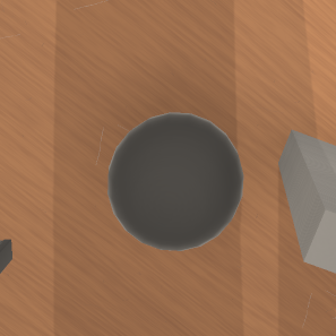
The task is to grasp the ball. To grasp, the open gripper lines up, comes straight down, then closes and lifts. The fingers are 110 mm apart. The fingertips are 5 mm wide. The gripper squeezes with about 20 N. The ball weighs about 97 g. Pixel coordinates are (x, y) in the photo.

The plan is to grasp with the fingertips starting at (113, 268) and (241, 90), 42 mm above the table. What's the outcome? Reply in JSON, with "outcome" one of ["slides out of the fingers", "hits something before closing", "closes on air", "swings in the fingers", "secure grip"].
{"outcome": "secure grip"}
